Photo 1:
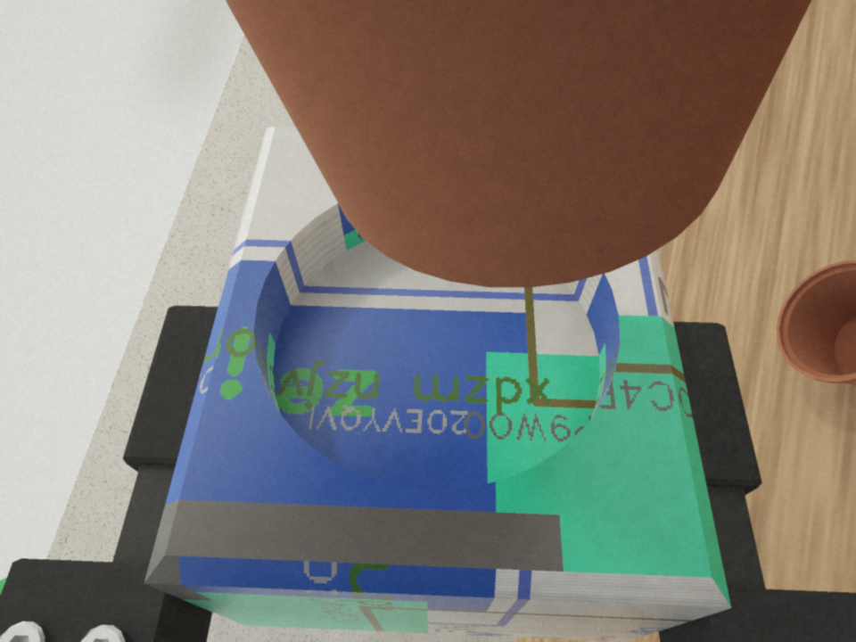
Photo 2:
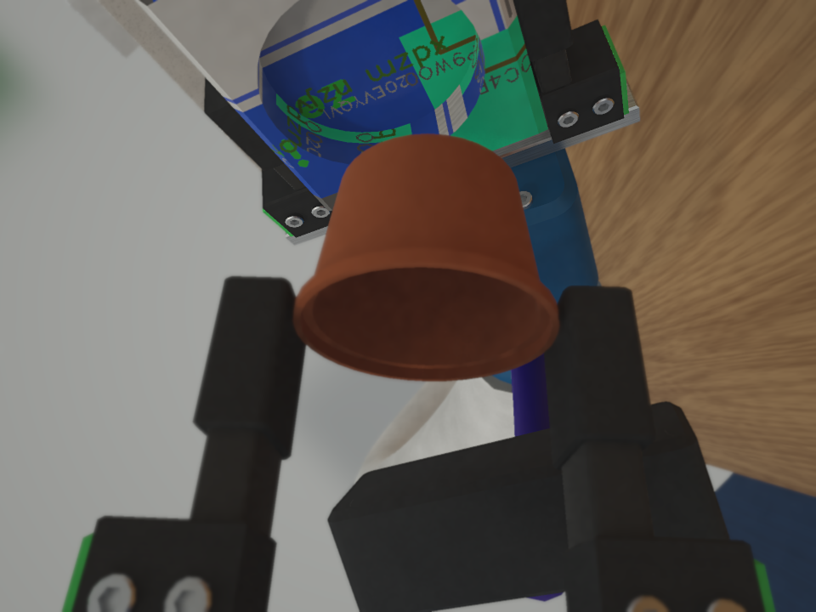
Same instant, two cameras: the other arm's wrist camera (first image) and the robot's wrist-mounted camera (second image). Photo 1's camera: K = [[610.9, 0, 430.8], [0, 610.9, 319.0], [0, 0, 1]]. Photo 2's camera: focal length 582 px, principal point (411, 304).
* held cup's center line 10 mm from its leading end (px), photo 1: (515, 7)
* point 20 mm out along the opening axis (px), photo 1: (438, 187)
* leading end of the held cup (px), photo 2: (428, 199)
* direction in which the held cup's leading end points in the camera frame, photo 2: [0.04, -0.88, 0.48]
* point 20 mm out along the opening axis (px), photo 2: (384, 167)
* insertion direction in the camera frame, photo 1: [0.00, 0.53, 0.85]
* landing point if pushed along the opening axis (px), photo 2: (408, 82)
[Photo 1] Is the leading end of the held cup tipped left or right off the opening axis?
right
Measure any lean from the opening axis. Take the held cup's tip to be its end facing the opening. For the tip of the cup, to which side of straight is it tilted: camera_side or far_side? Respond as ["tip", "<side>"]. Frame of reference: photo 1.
["tip", "camera_side"]
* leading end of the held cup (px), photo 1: (519, 137)
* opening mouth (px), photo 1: (436, 309)
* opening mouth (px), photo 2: (373, 86)
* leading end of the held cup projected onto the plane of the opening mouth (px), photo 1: (490, 328)
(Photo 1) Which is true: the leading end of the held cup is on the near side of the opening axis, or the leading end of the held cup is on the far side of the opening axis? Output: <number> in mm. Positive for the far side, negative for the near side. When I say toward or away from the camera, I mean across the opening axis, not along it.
-2.0
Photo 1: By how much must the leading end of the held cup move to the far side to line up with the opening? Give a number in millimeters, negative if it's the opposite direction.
2.0
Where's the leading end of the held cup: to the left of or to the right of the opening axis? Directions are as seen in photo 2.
right
